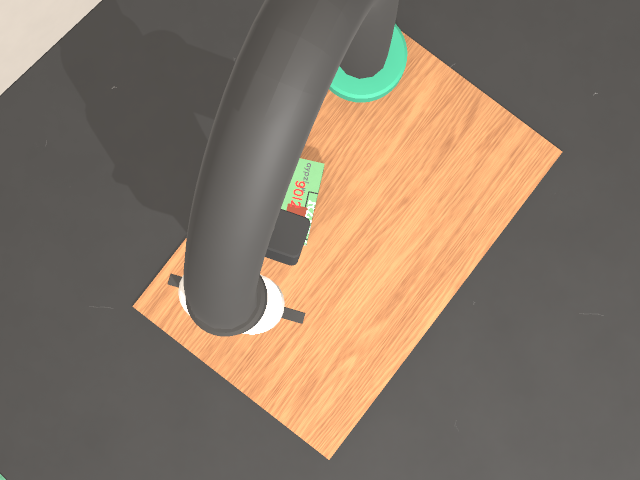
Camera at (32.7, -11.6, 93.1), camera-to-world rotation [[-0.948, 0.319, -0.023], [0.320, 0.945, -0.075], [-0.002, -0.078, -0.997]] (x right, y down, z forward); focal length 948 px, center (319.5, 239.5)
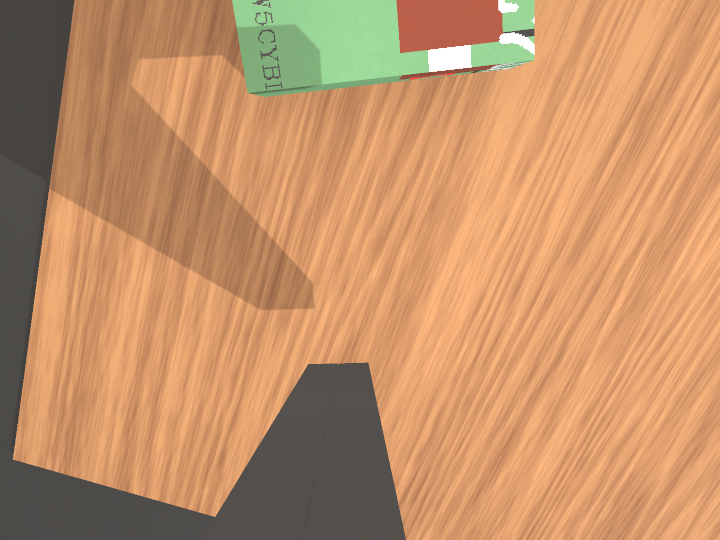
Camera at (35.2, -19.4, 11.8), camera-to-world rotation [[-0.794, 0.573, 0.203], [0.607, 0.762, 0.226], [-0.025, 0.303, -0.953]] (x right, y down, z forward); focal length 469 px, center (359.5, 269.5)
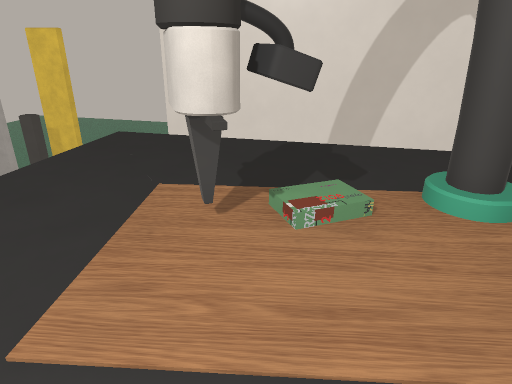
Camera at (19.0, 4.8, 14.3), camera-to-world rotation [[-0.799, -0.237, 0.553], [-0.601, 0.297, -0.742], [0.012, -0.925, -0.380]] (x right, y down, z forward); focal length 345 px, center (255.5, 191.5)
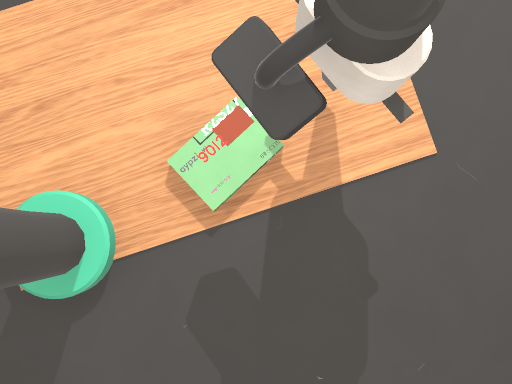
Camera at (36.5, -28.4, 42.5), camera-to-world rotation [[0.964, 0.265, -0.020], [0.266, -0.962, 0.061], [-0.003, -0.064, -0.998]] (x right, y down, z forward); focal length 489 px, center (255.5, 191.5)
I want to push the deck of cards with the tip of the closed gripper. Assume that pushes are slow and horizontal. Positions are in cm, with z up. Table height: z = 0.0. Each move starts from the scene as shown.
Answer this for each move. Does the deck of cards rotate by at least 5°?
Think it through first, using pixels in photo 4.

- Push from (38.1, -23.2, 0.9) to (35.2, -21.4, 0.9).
Center of mass: (225, 154)
Path: (291, 170) to (263, 141)
Looking along the push, its line passes 3.1 cm right of the center of mass.
Pushing on the right turns it counterclockwise.
Answer: Yes.

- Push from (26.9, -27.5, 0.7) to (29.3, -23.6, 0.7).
Center of mass: (225, 154)
Path: (151, 183) to (190, 147)
Looking along the push, its line passes 2.5 cm left of the center of mass.
Pushing on the left turns it clockwise.
Answer: Yes.

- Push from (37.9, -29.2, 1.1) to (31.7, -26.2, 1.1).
Center of mass: (225, 154)
Path: (269, 237) to (209, 183)
Looking along the push, its line passes 2.8 cm left of the center of mass.
Pushing on the left turns it clockwise.
Answer: Yes.

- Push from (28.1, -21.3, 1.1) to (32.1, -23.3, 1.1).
Center of mass: (225, 154)
Path: (183, 117) to (222, 151)
The line of the push goes through the center of mass.
That leaves almost no lever to turn it.
Answer: No.

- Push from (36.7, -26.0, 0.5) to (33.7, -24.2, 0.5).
Center of mass: (225, 154)
Path: (265, 197) to (238, 168)
The line of the push goes through the center of mass.
That leaves almost no lever to turn it.
Answer: No.

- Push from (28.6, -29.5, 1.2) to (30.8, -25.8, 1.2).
Center of mass: (225, 154)
Path: (163, 211) to (200, 176)
The line of the push goes through the center of mass.
That leaves almost no lever to turn it.
Answer: No.
